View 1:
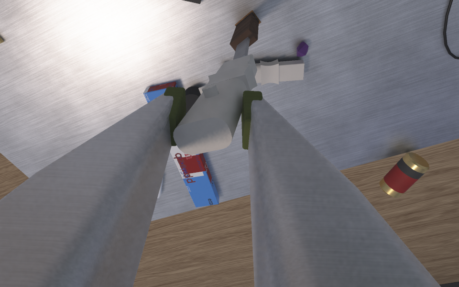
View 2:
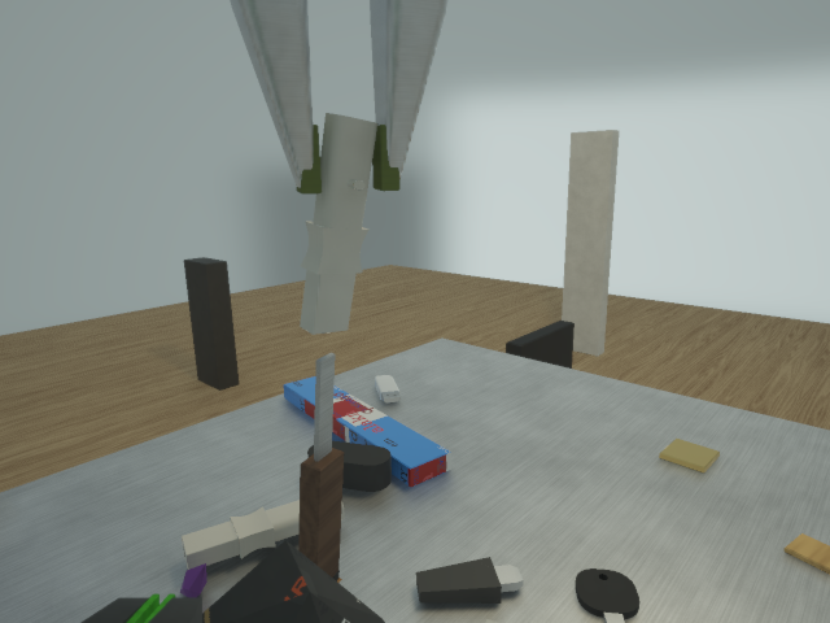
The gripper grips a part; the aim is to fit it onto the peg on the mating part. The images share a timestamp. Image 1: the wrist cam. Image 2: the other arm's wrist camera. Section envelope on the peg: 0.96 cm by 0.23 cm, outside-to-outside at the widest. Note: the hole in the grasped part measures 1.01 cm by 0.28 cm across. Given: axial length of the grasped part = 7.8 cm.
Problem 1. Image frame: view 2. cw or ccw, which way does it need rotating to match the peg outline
ccw
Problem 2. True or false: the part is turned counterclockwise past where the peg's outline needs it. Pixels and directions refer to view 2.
False
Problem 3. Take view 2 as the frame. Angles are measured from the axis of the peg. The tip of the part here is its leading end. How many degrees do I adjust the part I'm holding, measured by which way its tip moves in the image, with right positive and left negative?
6°
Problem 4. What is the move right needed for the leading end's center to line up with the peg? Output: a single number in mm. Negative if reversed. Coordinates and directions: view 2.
1.0
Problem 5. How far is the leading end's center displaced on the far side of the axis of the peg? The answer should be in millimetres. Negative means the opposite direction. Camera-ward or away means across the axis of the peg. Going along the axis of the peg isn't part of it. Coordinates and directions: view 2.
-1.4
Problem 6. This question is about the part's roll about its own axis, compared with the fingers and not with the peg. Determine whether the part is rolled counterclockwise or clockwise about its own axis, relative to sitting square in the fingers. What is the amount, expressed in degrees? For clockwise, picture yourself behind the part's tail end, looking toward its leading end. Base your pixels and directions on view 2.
22° counterclockwise
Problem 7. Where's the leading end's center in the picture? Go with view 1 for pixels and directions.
(240, 66)
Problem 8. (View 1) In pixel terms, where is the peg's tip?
(239, 61)
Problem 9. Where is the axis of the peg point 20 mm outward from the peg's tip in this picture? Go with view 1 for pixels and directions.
(236, 73)
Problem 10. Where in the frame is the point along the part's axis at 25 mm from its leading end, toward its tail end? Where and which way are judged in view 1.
(231, 81)
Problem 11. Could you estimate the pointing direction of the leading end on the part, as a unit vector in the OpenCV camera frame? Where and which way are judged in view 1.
[0.18, -0.50, 0.84]
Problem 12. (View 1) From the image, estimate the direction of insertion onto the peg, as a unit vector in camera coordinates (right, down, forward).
[0.09, -0.54, 0.84]
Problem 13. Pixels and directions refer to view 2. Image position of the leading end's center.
(324, 328)
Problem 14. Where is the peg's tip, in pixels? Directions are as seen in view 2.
(325, 355)
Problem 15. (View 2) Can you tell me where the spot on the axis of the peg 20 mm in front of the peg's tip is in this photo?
(327, 307)
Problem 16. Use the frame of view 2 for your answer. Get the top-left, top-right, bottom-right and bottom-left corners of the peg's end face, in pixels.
(318, 358), (330, 352), (333, 353), (320, 359)
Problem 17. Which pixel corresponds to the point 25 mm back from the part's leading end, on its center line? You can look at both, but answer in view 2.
(332, 265)
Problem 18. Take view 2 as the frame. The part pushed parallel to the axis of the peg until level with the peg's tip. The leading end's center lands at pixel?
(323, 357)
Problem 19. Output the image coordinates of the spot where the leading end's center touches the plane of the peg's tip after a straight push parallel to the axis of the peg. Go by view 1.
(241, 60)
